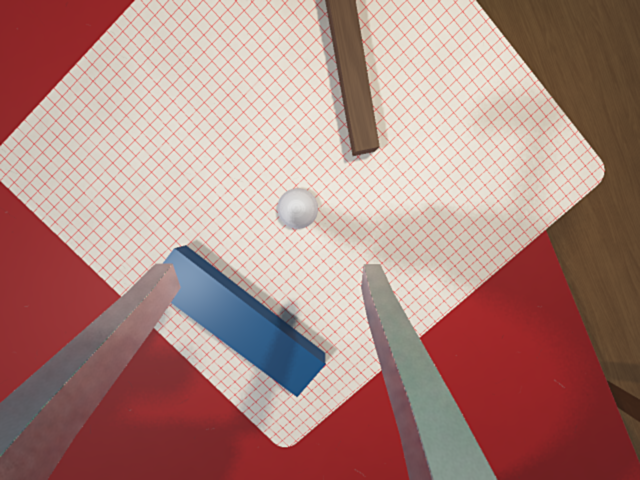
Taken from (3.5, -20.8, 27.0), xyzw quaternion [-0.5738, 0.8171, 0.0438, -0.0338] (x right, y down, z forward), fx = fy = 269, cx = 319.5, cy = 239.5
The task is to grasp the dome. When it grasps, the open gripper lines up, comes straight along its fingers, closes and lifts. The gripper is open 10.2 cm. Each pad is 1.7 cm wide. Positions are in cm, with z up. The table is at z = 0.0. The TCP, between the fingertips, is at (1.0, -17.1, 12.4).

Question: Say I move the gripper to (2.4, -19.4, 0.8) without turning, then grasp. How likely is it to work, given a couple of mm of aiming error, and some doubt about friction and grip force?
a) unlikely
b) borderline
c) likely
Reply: a

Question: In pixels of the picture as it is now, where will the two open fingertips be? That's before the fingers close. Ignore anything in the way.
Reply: (255, 225) and (360, 225)

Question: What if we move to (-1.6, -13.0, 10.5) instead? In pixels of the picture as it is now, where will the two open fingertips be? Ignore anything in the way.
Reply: (148, 327) and (309, 327)

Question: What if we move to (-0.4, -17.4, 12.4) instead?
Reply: (192, 297) and (375, 297)
